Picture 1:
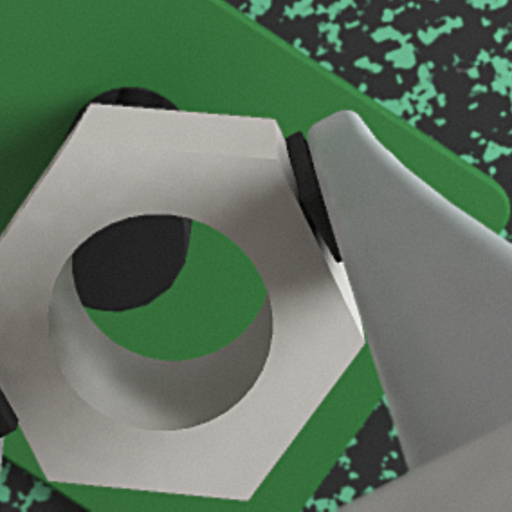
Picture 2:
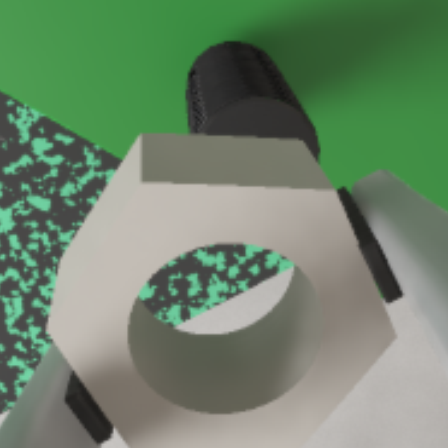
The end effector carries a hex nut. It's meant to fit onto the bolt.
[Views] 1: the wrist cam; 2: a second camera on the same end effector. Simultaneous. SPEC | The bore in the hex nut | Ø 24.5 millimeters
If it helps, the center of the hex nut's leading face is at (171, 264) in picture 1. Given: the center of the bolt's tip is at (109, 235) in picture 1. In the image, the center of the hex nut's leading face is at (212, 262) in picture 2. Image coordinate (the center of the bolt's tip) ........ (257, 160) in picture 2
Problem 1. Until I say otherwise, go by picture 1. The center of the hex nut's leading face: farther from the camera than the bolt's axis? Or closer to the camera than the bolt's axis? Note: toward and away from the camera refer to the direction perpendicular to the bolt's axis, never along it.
Closer
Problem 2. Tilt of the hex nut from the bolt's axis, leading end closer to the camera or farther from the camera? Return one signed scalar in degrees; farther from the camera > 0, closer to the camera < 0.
-1
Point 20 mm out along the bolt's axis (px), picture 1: (99, 278)
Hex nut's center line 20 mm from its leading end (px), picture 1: (160, 322)
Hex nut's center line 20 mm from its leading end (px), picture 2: (226, 332)
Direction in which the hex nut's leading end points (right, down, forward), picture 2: [-0.07, -0.48, 0.87]
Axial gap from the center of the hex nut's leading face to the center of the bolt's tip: 30.5 mm
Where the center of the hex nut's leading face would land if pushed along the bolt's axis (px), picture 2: (203, 187)
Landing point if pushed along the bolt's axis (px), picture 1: (176, 200)
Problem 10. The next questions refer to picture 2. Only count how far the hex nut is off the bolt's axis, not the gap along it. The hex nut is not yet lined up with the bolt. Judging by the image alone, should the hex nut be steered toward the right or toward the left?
Toward the right
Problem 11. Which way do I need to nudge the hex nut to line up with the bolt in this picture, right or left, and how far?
Right, 10.5 mm
